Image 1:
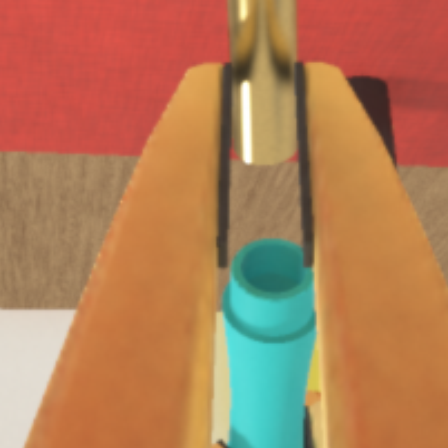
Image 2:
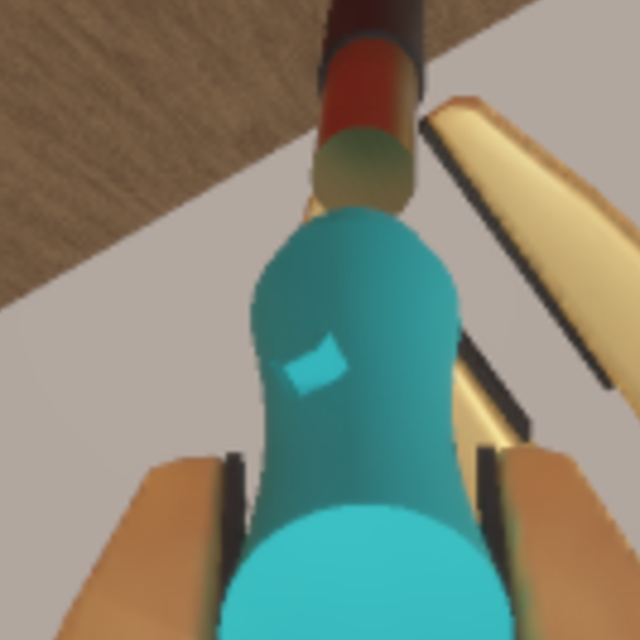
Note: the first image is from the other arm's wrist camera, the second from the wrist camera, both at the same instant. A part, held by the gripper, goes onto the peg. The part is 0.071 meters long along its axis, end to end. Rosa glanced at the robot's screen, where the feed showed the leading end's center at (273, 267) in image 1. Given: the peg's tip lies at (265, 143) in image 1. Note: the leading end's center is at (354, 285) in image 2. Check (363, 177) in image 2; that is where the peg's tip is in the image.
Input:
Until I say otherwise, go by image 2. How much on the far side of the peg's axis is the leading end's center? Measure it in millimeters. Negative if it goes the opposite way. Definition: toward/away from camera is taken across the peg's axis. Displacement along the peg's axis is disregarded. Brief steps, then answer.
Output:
Image 2: leading end at (354, 285), peg at (363, 177)
Image 1: leading end at (273, 267), peg at (265, 143)
Let g be the gap along the axis, d the offset away from image 2's camera, and s the offset to the right in image 2
s ≈ 0.0 mm
In image 2 it looks 10.5 mm out along the axis: 0.31 g + 0.95 d = 10.5
In image 1 it looks 23.0 mm out along the axis: 0.78 g + 0.48 d + 0.4 s = 23.0
Solving: g = 28.4 mm, d = 1.8 mm
Answer: +1.8
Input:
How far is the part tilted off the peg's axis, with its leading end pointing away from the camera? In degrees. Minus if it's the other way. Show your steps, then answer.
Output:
Leading end at (354, 285)
50 mm back along its center line: (361, 506)
If it were straight, that would be at (334, 522)
The difference has a component of 18.0 px towards the camera
At about 11.85 px/mm, that's 18.0 / 11.85 = 1.5 mm
Its rear end leans asin(1.5 / 50) = 2° that way, so its leading end points away from the camera
Answer: +2
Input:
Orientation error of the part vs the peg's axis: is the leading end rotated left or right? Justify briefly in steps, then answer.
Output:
Leading end at (354, 285)
50 mm back along its center line: (361, 506)
If it were straight, that would be at (334, 522)
The difference has a component of 25.7 px right
At about 13.23 px/mm, that's 25.7 / 13.23 = 1.9 mm
Its rear end leans asin(1.9 / 50) = 2° that way, so its leading end points left
Answer: Left
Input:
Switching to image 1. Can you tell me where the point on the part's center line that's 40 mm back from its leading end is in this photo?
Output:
(267, 408)
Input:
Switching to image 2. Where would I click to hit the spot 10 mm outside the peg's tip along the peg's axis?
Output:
(361, 207)
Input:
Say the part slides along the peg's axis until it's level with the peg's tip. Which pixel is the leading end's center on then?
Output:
(362, 190)
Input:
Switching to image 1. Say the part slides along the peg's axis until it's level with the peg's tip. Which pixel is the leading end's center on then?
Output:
(271, 148)
